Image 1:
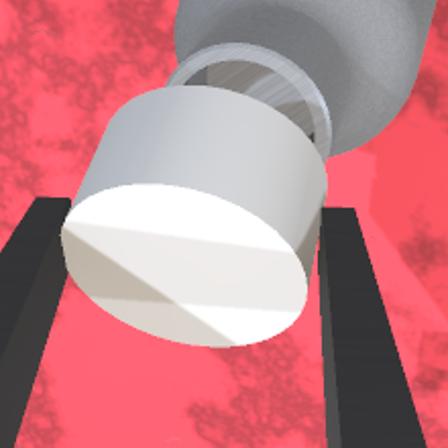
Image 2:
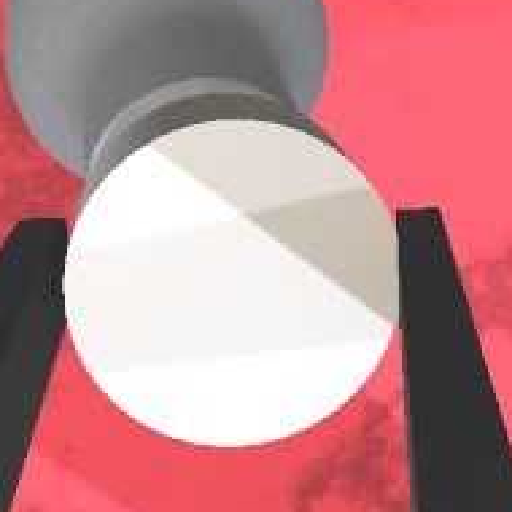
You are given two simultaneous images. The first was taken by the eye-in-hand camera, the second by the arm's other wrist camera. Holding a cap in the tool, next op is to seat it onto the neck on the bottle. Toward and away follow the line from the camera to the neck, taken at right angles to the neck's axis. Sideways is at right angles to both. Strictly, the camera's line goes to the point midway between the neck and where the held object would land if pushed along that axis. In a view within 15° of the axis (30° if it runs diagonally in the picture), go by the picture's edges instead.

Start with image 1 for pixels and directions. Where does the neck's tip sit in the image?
x=242, y=129
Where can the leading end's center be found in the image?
x=213, y=171
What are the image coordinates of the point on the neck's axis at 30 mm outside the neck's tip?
x=183, y=224
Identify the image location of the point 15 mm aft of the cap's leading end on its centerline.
x=188, y=251
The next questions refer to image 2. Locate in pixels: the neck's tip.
x=203, y=184
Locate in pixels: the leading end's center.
x=224, y=238
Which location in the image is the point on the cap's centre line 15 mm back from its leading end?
x=233, y=276
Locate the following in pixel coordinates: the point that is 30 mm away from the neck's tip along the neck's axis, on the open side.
x=240, y=330
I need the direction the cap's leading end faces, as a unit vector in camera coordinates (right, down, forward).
[-0.13, -0.17, 0.98]
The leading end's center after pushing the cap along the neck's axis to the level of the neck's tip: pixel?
x=208, y=178
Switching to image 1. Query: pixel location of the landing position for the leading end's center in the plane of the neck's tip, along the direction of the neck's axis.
x=238, y=132
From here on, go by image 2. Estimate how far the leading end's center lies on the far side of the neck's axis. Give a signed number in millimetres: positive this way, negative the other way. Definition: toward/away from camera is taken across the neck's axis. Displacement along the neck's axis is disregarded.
-0.6
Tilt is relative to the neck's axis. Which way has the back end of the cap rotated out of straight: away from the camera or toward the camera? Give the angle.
Toward the camera, 18°
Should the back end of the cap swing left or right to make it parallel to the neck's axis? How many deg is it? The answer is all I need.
0 degrees
